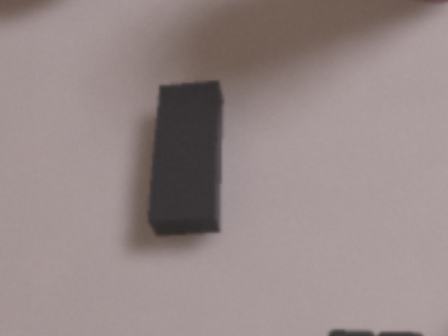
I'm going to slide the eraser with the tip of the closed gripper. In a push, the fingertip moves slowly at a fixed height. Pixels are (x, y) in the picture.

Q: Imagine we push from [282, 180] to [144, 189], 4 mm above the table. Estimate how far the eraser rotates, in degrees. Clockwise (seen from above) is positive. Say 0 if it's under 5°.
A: 60
